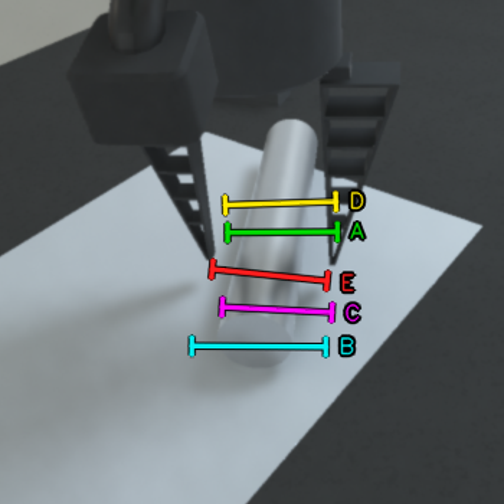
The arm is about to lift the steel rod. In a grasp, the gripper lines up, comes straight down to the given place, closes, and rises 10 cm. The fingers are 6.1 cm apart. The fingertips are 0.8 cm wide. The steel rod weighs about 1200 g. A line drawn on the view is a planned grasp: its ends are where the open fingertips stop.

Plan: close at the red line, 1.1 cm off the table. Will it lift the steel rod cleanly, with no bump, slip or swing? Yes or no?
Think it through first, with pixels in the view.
Open fingertips: (212, 269) and (327, 280)
Way in: clear.
The fingers overlap it by 2.3 cm from their tips.
Width at the pads: 3.4 cm
Once gripped, the pads press on it about 5° from head-on.
Weight: about 1200 g
Center of mass: (276, 222), 3.8 cm horizontally from the middle of where it's gripped
That's more twist than the pads can resist.
Answer: No
